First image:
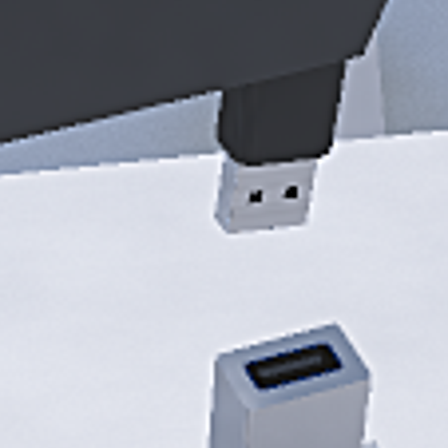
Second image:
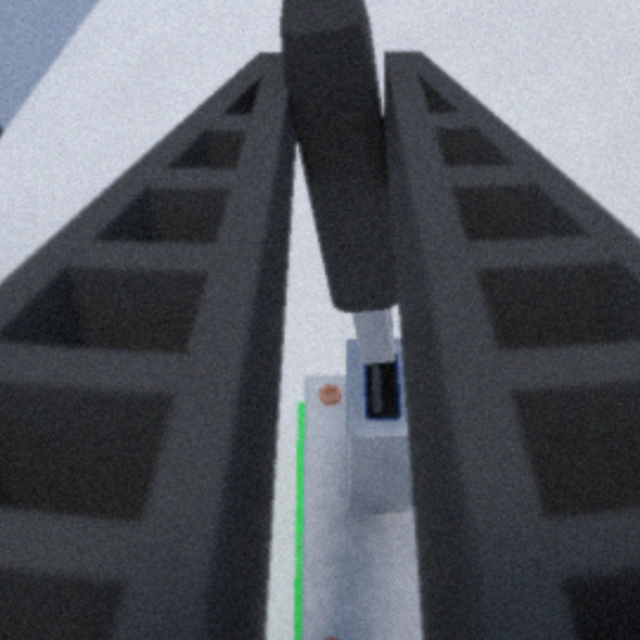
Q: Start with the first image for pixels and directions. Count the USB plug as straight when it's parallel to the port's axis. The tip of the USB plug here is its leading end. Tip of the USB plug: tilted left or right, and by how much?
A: Left by 3.5°
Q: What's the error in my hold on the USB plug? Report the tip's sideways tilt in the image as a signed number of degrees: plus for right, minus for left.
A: -3.5°
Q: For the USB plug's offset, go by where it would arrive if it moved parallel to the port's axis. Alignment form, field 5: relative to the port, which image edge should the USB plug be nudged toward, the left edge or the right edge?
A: Right edge
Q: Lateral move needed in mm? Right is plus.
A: 6.5 mm
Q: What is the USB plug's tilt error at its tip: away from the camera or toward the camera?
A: The tip is off by 10.4° toward the camera.
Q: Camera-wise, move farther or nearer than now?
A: Farther
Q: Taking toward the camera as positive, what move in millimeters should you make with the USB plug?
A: -1.5 mm
